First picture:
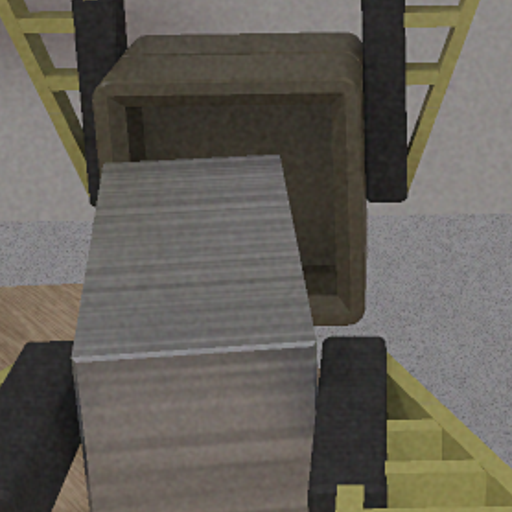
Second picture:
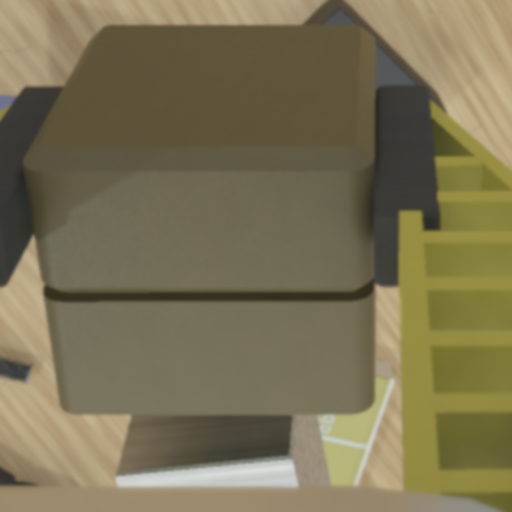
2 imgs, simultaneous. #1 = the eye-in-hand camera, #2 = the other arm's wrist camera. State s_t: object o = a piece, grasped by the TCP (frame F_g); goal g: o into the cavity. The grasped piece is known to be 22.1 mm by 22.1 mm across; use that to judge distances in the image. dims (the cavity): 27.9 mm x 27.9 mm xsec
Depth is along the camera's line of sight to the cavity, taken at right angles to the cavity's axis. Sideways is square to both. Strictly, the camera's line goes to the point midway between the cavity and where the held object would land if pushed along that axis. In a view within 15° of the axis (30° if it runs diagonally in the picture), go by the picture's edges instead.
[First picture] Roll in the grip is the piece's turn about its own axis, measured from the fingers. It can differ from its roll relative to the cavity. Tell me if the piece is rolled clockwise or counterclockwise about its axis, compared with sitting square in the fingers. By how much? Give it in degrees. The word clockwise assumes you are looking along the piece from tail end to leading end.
0 deg
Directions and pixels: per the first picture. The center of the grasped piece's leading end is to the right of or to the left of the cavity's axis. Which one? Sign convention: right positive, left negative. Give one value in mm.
-3
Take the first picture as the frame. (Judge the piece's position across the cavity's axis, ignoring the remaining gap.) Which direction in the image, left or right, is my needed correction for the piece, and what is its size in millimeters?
Right, 3 mm
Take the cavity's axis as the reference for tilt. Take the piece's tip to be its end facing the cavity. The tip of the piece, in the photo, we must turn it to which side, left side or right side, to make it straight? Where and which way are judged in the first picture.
right
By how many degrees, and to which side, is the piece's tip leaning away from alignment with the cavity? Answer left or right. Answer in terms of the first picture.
7 degrees, left
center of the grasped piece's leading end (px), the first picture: (198, 239)
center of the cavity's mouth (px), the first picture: (232, 208)
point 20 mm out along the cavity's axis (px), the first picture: (217, 257)
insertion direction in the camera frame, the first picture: [-0.01, -0.38, 0.92]
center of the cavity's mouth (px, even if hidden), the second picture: (232, 320)
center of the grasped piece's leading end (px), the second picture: (213, 403)
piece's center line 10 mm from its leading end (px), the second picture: (228, 459)
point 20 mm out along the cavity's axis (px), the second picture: (241, 443)
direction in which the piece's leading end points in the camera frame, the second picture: [-0.12, -0.88, -0.47]
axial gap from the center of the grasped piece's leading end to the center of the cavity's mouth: 13 mm
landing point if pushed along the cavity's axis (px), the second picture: (207, 320)
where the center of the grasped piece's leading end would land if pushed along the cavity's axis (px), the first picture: (209, 208)
